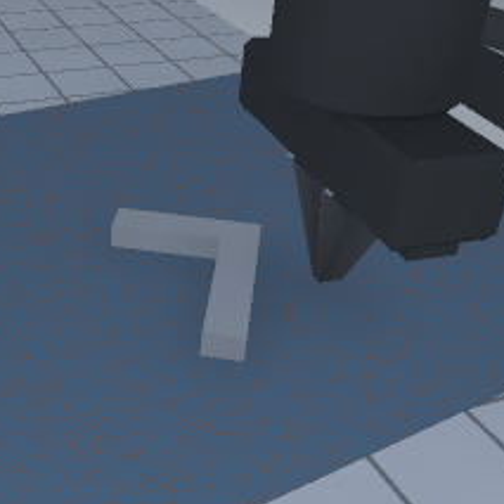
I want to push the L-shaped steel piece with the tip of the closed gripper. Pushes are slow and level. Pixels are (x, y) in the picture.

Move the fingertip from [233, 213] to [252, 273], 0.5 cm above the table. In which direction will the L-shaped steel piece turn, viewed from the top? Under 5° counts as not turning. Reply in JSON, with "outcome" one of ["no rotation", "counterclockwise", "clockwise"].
{"outcome": "clockwise"}
